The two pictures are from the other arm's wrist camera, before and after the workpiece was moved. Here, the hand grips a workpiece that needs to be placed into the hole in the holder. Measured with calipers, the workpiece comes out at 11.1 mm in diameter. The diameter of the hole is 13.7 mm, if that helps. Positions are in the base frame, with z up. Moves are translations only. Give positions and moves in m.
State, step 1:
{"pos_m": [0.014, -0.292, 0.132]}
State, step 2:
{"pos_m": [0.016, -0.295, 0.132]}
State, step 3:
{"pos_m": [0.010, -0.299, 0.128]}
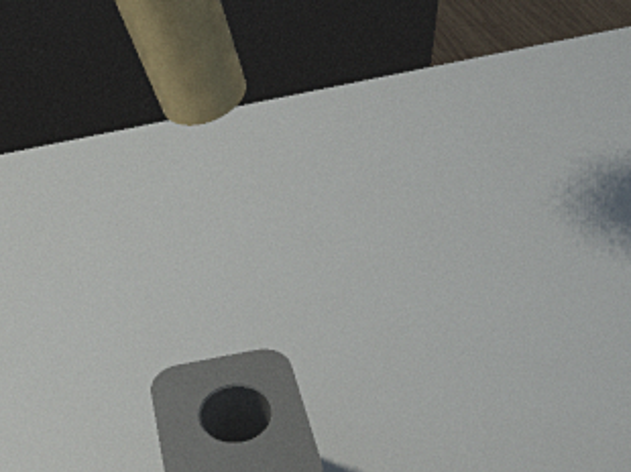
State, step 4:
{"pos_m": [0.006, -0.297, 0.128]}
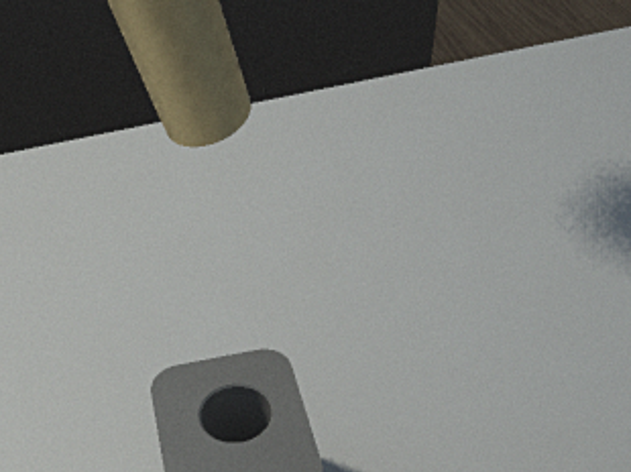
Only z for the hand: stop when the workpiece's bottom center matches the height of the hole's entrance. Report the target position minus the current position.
[0.000, 0.000, -0.058]
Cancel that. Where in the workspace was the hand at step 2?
[0.016, -0.295, 0.132]
